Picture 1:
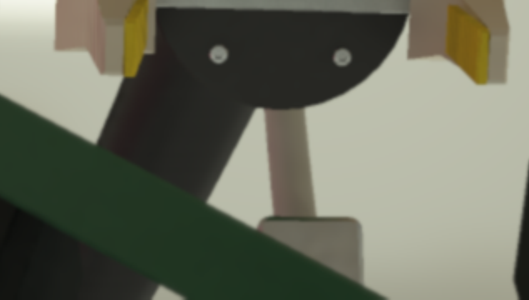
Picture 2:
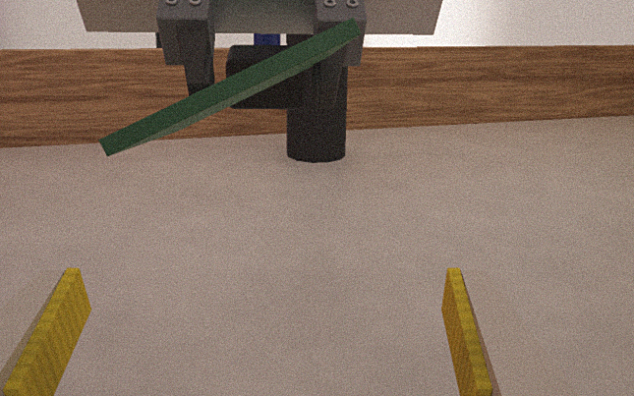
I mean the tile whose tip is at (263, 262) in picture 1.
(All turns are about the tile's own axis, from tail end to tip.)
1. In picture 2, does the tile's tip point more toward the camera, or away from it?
Toward
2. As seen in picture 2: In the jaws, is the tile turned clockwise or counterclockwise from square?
Counterclockwise
